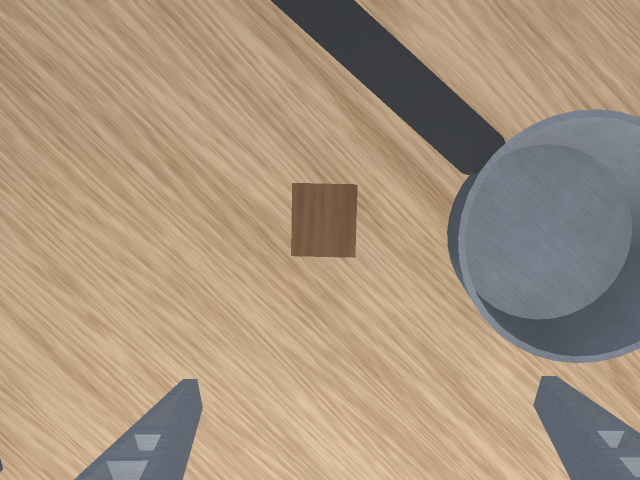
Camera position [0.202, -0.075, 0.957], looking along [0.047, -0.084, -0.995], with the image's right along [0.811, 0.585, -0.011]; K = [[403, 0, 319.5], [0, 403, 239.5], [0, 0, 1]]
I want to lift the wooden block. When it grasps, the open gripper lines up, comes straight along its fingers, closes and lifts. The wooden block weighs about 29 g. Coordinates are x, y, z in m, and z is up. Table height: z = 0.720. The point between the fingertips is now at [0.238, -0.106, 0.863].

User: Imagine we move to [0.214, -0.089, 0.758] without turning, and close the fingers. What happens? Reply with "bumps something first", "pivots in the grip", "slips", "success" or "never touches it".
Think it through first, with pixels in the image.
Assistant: Open fingertips: [245, 238] and [410, 236]
Their height above the table: 0.038 m
Way in: clear.
The fingers overlap it by 0.008 m from their tips.
Width at the pads: 0.030 m
Once gripped, the pads press on it head-on.
Weight: about 29 g
Center of mass: [324, 218]
The pads can hold that.
Answer: success

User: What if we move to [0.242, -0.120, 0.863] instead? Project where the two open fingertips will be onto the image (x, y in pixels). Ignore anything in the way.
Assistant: [184, 445] and [516, 443]

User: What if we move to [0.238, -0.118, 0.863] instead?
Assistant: [173, 430] and [507, 428]

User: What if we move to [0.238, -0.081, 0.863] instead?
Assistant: [259, 311] and [604, 307]
